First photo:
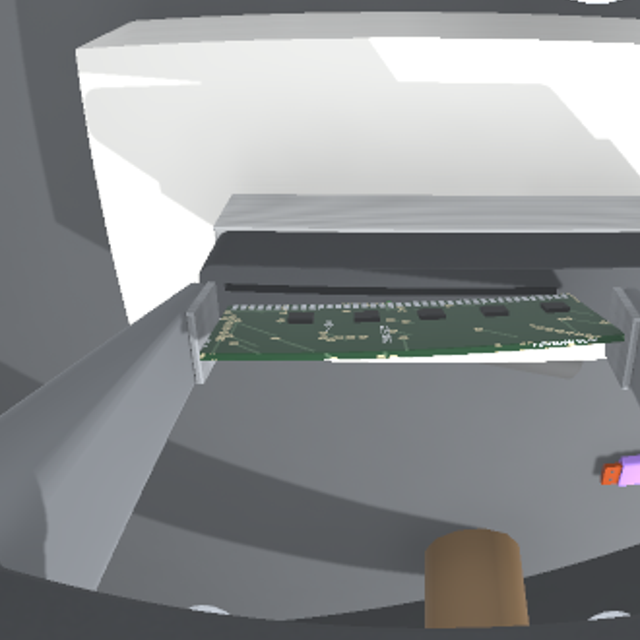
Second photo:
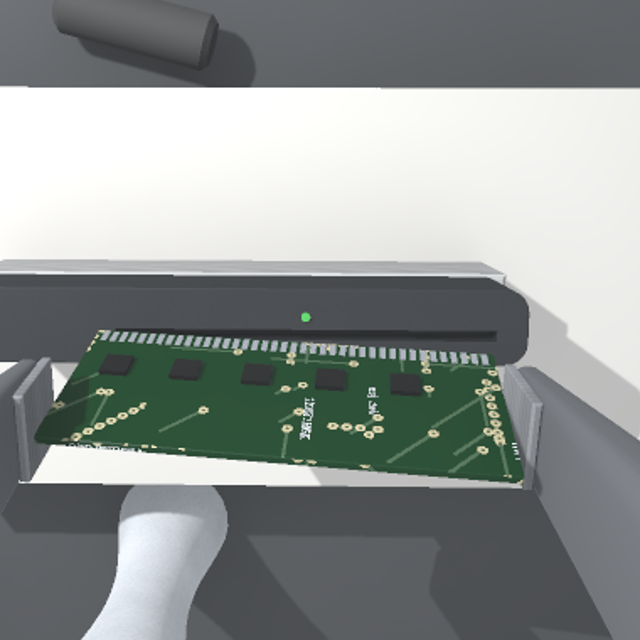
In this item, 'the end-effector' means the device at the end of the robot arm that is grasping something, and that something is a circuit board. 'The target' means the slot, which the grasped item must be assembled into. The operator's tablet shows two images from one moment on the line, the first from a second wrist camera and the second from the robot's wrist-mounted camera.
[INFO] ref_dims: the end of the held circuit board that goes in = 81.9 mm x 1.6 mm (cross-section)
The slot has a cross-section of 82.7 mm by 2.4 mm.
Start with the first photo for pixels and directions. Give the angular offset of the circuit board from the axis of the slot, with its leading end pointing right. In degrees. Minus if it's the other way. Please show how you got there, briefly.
Leading end at [402, 305]
30 mm back along its center line: [417, 346]
If it were straight, that would be at [399, 391]
The difference has a component of 15.3 px right
At about 5.17 px/mm, that's 15.3 / 5.17 = 3.0 mm
Its tail end leans asin(3.0 / 30) = 6° that way, so its leading end points left
So: -6
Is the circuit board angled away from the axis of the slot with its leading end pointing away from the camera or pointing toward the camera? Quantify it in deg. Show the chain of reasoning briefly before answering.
If it were straight, the circuit board would be seen about 35° from end-on
It's seen about 16° from end-on
Its tail end leans 35 - 16 = 19° toward the camera, so its leading end points away from the camera
So: Away, 19°
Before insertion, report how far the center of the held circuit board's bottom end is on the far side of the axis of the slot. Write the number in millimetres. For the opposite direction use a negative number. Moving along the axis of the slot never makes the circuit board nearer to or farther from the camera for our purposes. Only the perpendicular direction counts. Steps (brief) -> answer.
The first photo: leading end at [402, 305], slot at [388, 291]
The second photo: leading end at [289, 344], slot at [305, 335]
Let g be the gap along the axis, d the offset away from the first photo's camera, and s the offset to the right in the first photo
s ≈ 3.5 mm
In the first photo it looks 3.0 mm out along the axis: 0.56 g + 0.83 d - 0.02 s = 3.0
In the second photo it looks 1.4 mm out along the axis: 0.24 g - 0.95 d - 0.2 s = 1.4
Solving: g = 6.4 mm, d = -0.6 mm
So: -0.6
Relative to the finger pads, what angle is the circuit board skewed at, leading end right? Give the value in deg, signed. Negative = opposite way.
-7
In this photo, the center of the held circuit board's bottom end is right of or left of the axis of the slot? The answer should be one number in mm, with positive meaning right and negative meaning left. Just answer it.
3.5
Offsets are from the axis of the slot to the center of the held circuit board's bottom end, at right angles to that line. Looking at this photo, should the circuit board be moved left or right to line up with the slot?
It should be moved left.
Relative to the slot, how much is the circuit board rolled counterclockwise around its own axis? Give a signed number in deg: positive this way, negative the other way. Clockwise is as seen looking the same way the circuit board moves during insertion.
0
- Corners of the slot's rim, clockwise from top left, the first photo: [228, 283], [552, 286], [551, 294], [229, 291]
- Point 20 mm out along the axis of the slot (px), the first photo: [385, 342]
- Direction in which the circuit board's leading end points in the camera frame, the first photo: [-0.10, -0.07, 0.99]
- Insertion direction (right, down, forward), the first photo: [0.02, -0.40, 0.92]
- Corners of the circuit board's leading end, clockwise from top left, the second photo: [108, 330], [483, 353], [482, 359], [109, 336]
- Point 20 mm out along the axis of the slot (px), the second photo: [309, 360]
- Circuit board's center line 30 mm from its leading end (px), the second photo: [271, 443]
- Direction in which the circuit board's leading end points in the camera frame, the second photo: [0.13, -0.43, 0.89]
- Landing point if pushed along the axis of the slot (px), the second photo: [289, 336]
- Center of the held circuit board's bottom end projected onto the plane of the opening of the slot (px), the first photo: [403, 290]
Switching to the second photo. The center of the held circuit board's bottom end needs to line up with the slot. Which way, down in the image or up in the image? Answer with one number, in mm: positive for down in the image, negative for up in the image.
-0.4
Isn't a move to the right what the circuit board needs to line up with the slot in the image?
Yes
